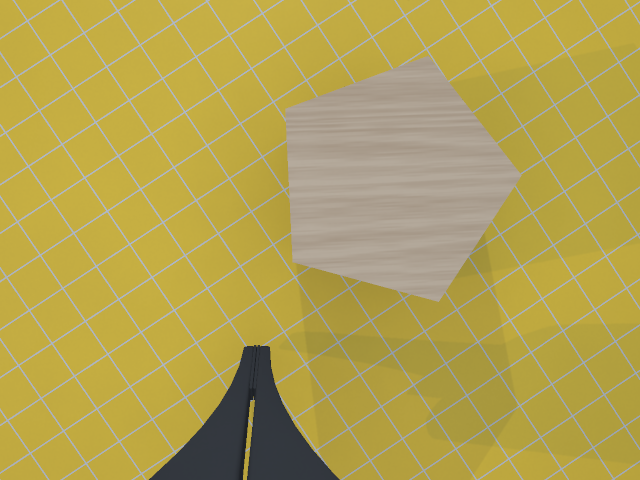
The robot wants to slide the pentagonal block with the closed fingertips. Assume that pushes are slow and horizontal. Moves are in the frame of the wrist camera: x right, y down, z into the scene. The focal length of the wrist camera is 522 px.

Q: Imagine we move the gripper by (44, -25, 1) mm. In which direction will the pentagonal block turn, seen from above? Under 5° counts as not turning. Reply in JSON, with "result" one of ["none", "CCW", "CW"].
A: {"result": "CCW"}

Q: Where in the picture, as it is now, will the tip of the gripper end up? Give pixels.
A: (412, 261)

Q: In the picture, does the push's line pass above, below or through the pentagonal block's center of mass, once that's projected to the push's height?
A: Below it

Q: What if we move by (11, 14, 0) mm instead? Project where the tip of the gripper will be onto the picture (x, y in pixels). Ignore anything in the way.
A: (296, 400)

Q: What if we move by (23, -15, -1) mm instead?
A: (338, 297)

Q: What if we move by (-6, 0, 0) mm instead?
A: (236, 350)

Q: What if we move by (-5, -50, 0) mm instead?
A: (239, 172)
